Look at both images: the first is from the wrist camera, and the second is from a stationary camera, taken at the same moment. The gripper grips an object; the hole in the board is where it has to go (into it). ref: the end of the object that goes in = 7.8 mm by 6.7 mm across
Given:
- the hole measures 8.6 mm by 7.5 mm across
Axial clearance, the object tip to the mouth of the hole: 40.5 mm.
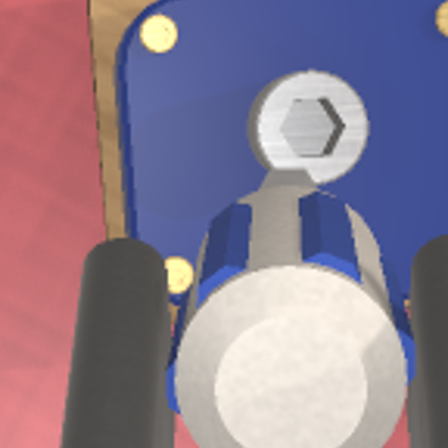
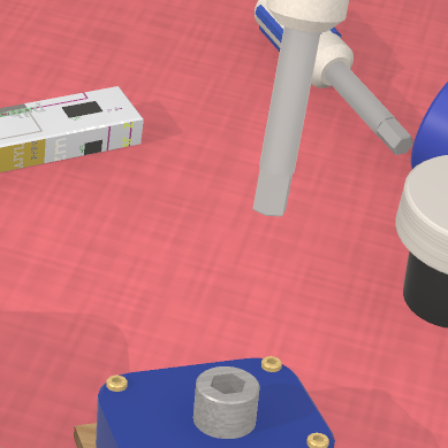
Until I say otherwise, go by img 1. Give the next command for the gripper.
Swing the object's tail end 7 deg right and 7 deg up in the image, pivoting on its tip. Turn it 2 deg counterclockwise, as seen from its tail end. Move the object 8 mm right and 8 mm up in the image. Then push it straight in.
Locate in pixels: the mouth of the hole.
(312, 127)
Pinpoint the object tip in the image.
(288, 198)
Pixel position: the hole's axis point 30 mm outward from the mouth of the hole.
(347, 127)
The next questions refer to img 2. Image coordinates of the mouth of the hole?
(227, 383)
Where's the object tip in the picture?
(268, 211)
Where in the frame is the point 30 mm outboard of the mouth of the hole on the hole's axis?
(238, 272)
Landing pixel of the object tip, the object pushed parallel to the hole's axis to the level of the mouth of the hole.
(252, 361)
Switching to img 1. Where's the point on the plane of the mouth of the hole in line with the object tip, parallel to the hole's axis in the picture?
(249, 189)
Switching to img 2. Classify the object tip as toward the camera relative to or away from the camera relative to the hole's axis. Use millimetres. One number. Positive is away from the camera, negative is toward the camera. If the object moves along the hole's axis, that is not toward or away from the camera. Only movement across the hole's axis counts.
10
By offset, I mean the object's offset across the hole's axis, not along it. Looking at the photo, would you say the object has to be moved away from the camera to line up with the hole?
No
